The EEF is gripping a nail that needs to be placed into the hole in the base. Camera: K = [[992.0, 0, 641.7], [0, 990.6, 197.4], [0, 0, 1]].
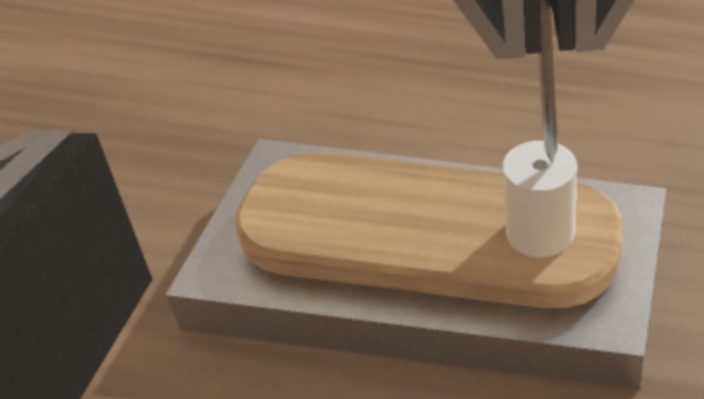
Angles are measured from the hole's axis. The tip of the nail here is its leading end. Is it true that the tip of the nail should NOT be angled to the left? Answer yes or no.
no

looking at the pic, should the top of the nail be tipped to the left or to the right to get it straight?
right

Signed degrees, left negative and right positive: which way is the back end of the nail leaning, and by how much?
-2°

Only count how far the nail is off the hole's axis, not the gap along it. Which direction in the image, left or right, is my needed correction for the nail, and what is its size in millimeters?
Left, 2 mm

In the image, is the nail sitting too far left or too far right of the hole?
Right

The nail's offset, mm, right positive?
2 mm
